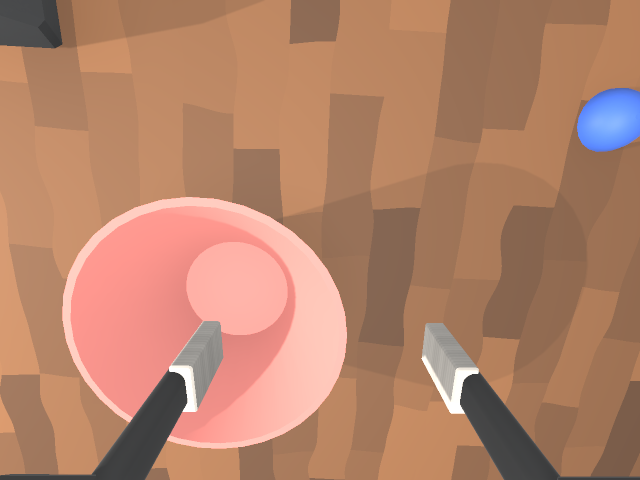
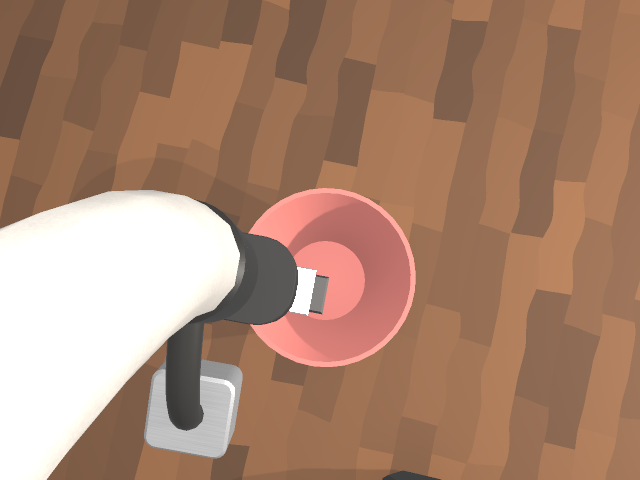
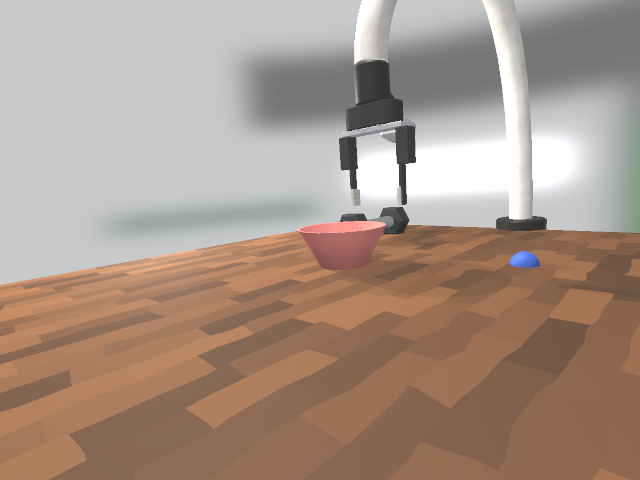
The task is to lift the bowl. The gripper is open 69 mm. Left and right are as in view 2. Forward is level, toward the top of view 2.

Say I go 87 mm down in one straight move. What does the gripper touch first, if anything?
The bowl
